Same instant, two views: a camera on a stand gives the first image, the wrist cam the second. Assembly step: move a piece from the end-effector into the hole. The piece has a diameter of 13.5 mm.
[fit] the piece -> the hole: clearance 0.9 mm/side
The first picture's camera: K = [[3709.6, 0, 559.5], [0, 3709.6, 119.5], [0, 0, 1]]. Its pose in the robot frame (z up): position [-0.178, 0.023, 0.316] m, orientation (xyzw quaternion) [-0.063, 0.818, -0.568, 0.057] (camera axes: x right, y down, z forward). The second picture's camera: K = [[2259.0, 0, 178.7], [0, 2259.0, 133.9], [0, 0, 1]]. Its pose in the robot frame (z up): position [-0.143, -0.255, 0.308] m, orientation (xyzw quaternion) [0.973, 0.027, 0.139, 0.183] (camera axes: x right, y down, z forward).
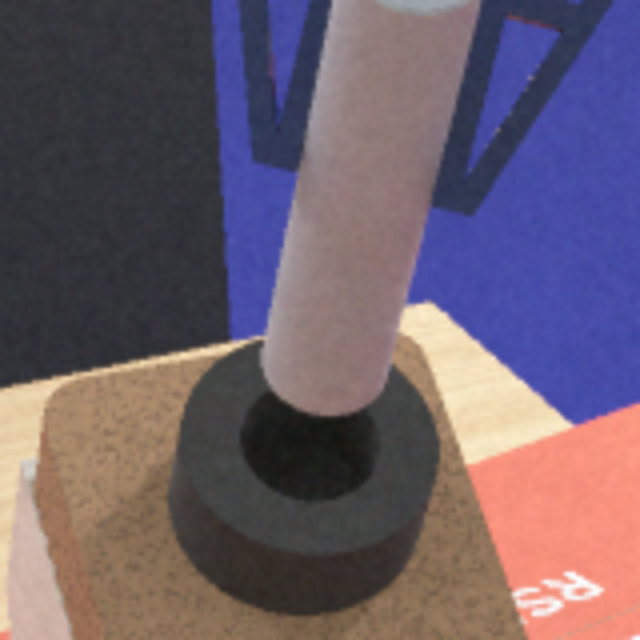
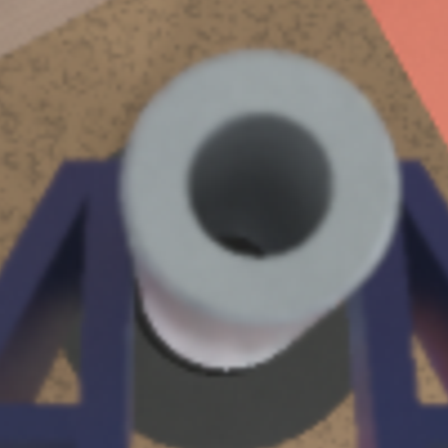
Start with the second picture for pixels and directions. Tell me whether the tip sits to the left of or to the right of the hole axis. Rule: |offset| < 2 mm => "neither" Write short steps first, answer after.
Tip at (227, 281), hole at (219, 284)
Gap along the axis ≈ 14.1 mm
Pushed straight in, it lands at (224, 293)
Its miss has a component of 4.7 px to the right
Scale that way ≈ 11.96 px/mm
Offset = 4.7 / 11.96 = 0.4 mm
Answer: neither

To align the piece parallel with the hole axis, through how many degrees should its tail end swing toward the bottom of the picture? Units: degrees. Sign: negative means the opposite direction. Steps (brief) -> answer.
Tip at (227, 281)
50 mm back along its center line: (249, 217)
If it were straight, that would be at (246, 218)
The difference has a component of 0.2 px toward the top of the picture
At about 17.95 px/mm, that's 0.2 / 17.95 = 0.0 mm
Its tail end leans asin(0.0 / 50) = 0° that way
Answer: 0
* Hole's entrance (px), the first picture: (310, 441)
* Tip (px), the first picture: (325, 362)
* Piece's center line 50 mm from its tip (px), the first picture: (391, 67)
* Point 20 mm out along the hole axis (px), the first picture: (334, 336)
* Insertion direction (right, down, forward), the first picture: [-0.18, 0.61, 0.77]
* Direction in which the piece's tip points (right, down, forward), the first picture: [-0.18, 0.61, 0.77]
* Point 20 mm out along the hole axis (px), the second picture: (224, 265)
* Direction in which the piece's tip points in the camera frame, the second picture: [0.00, 0.13, 0.99]
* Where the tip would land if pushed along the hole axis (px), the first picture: (308, 435)

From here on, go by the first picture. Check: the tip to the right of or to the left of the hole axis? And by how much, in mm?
Left, 0.4 mm
